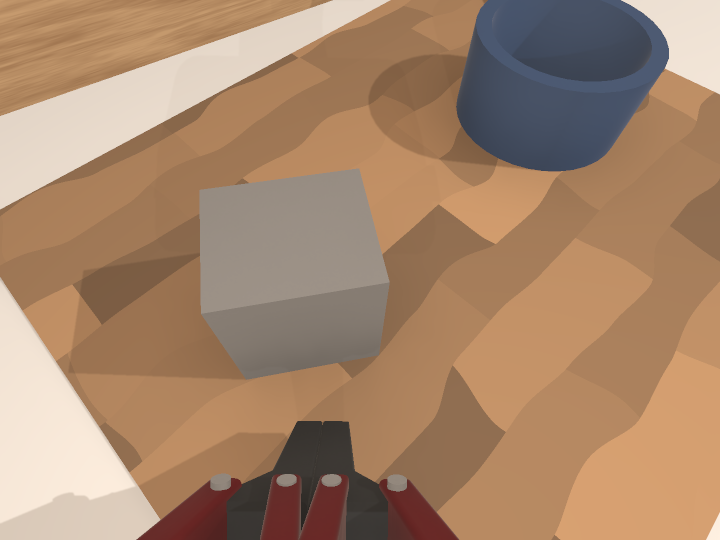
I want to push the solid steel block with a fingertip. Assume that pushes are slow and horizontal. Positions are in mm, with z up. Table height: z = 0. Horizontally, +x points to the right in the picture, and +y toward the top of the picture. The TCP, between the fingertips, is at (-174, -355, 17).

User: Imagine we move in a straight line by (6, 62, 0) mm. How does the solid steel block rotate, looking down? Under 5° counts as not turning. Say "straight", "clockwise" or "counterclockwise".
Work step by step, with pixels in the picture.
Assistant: The push goes from (322, 449) to (345, 283).
In the picture, it goes mostly up.
The center of mass is at (298, 281). Projected to the push's height, it's at (302, 298).
The push's line passes right of the center of mass.
Pushing up, right of the center of mass, turns it counterclockwise.
Answer: counterclockwise
